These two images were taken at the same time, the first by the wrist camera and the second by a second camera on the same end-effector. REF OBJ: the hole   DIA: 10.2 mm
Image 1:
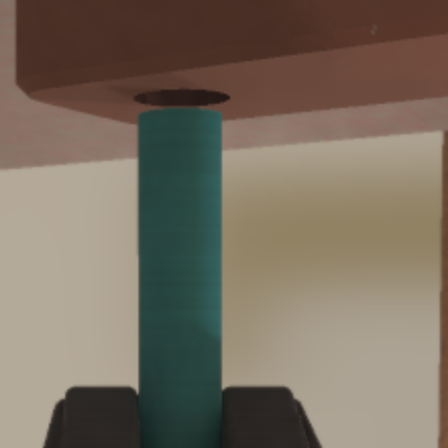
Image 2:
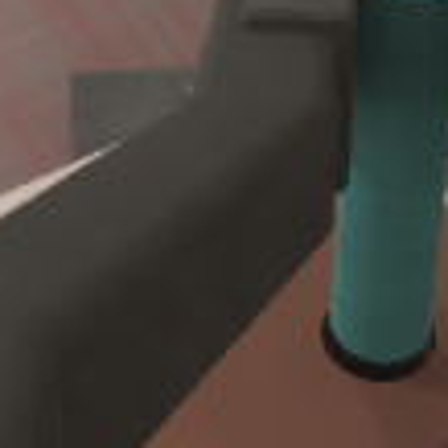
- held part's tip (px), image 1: (179, 115)
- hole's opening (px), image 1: (181, 98)
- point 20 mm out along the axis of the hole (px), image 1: (181, 290)
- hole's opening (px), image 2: (378, 333)
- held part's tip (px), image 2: (381, 320)
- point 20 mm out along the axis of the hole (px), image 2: (391, 184)
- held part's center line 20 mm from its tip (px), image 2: (394, 169)
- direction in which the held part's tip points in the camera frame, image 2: [-0.01, 0.77, 0.64]
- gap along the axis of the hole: 1.7 mm
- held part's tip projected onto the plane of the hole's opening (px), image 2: (380, 332)
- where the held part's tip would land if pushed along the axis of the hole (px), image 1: (179, 98)
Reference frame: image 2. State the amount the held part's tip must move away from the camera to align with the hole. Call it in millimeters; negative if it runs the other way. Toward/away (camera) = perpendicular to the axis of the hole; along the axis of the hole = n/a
-0.1
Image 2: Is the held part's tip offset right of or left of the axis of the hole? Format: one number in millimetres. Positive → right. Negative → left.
0.2
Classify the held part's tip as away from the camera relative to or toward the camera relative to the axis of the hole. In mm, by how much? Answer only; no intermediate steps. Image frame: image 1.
away, 0.1 mm
